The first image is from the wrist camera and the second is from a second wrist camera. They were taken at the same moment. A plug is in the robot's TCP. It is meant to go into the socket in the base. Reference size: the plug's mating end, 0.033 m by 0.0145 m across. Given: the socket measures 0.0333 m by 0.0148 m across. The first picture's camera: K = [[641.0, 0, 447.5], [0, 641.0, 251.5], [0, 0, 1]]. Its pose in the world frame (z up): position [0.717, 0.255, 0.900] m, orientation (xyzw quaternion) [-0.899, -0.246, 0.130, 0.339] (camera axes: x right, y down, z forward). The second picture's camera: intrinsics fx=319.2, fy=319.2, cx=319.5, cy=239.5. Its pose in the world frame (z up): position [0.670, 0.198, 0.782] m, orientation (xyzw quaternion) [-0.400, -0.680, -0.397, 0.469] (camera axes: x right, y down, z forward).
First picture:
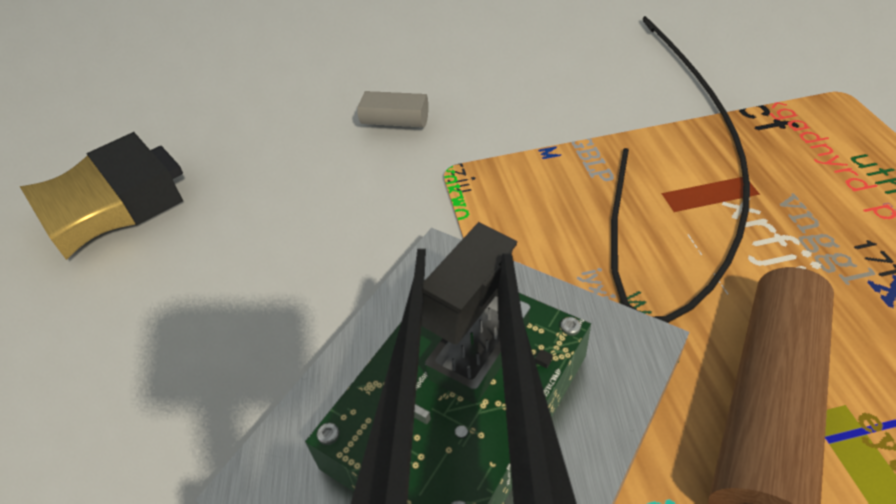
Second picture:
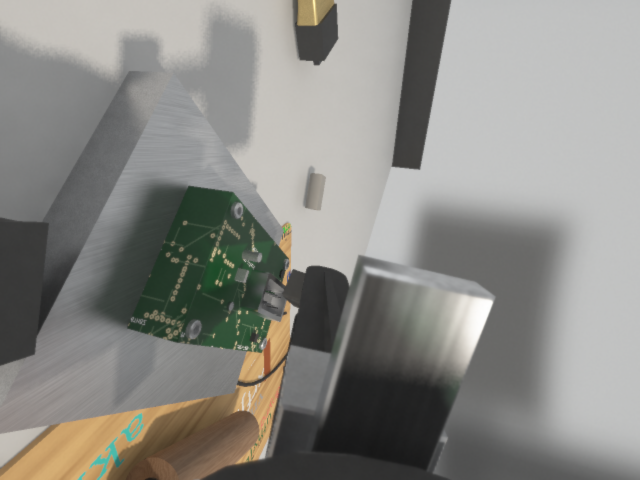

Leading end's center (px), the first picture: (464, 302)
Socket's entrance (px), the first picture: (479, 333)
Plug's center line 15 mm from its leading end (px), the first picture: (468, 274)
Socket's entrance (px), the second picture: (275, 299)
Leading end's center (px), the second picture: (293, 288)
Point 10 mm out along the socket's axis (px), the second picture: (293, 303)
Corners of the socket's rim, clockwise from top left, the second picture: (269, 278), (287, 292), (280, 317), (260, 307)
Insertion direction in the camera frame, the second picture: [-0.96, -0.16, 0.25]
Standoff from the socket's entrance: 6.3 mm
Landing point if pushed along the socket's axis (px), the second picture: (282, 286)
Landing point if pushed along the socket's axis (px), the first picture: (465, 314)
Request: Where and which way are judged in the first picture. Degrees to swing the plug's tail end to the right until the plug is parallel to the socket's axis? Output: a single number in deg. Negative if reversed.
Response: -7.8
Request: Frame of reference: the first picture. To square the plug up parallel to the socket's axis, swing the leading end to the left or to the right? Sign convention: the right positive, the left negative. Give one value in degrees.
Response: 7.8
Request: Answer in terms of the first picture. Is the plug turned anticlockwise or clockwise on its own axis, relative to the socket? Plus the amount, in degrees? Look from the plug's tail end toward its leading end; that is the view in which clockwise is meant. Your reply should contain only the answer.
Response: Clockwise, 1.0 deg
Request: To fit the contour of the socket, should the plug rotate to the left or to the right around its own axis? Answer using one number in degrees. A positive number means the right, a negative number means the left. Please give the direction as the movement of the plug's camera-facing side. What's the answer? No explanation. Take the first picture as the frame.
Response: 1.0
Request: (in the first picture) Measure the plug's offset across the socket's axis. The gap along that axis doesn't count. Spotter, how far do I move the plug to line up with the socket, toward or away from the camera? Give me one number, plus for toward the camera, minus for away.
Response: +8.6 mm
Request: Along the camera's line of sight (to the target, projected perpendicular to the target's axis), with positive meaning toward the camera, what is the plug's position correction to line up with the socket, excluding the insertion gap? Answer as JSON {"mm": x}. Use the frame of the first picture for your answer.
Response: {"mm": 8.6}
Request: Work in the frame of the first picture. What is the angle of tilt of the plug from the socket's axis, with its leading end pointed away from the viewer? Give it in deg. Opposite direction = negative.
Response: 0.3
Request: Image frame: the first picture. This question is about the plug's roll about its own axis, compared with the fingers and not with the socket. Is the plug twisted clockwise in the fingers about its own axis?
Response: Yes
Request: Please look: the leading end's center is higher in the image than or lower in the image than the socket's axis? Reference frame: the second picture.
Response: Higher
